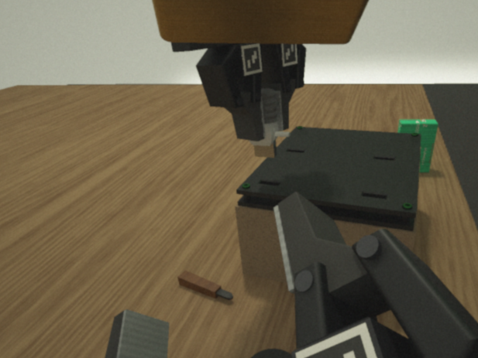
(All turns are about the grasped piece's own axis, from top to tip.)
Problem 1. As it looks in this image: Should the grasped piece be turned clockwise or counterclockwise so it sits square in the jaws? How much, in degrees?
Clockwise, 19°
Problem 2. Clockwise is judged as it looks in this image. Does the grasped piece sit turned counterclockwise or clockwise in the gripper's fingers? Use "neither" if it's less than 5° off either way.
Counterclockwise
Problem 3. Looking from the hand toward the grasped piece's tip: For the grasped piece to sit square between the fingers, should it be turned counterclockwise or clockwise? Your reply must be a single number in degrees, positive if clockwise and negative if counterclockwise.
19
